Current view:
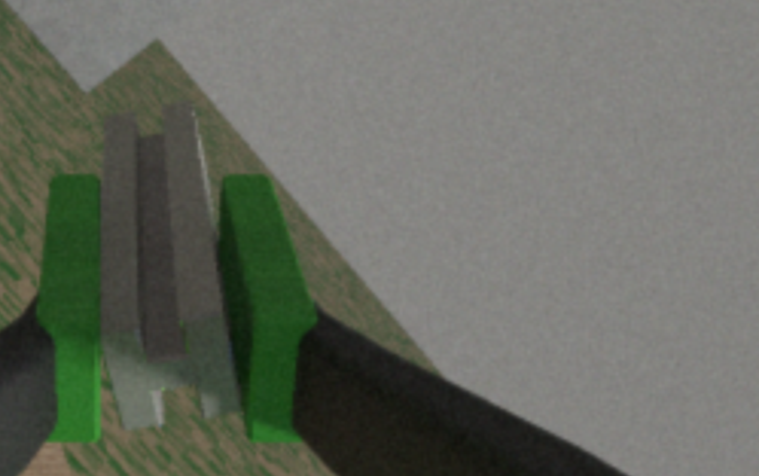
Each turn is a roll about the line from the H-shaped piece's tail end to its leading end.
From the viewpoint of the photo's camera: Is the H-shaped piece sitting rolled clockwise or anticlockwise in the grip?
Anticlockwise
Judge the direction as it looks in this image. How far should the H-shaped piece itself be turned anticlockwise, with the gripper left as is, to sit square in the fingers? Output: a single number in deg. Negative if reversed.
-13
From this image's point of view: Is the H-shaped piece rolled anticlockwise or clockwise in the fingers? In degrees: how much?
13° anticlockwise
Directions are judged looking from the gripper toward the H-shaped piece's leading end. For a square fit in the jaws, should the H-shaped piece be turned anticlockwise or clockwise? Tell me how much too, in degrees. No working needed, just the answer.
13° clockwise
